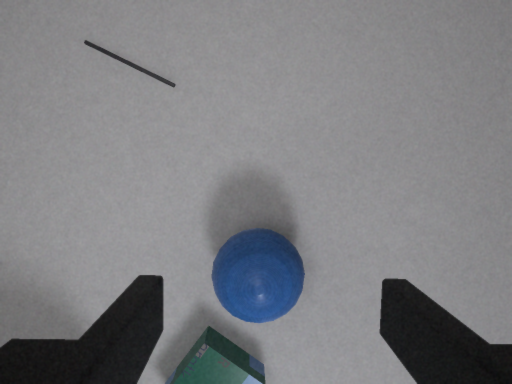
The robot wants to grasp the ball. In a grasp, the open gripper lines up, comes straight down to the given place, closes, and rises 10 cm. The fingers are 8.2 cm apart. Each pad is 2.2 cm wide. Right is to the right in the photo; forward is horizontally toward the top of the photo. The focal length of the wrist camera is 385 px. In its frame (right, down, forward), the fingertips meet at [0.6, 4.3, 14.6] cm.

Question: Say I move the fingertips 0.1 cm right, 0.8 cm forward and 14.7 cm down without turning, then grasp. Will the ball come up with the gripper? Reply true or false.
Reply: false
